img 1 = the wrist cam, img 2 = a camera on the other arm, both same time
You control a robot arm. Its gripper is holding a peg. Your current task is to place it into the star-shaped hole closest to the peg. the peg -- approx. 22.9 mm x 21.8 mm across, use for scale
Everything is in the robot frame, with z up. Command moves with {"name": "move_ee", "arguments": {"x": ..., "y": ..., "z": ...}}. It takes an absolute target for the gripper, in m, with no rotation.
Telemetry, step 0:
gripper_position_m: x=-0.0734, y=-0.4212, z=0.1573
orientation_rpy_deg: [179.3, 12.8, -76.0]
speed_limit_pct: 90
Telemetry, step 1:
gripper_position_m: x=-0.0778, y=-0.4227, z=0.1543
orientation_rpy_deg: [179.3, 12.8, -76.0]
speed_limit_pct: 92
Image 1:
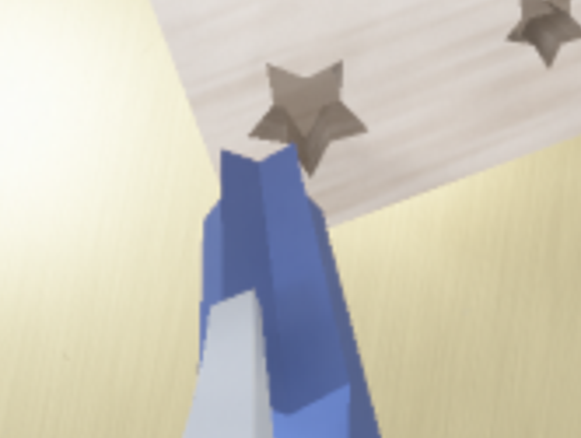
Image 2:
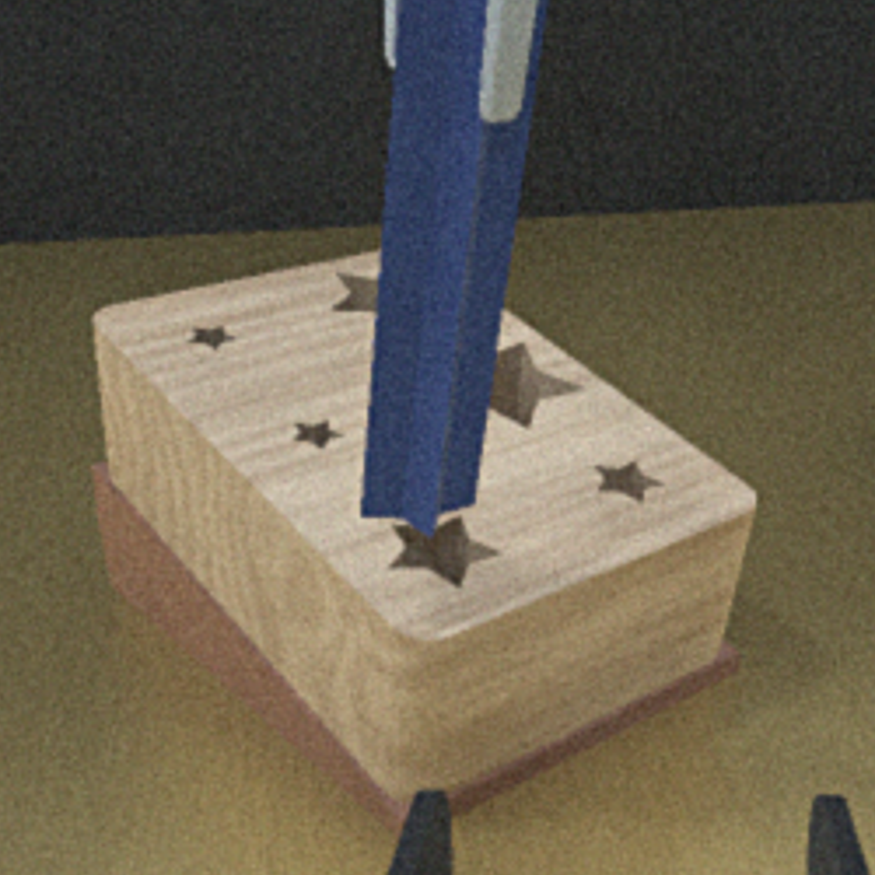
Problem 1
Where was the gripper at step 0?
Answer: x=-0.0734, y=-0.4212, z=0.1573

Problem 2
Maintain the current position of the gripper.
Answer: {"name": "move_ee", "arguments": {"x": -0.0778, "y": -0.4227, "z": 0.1543}}
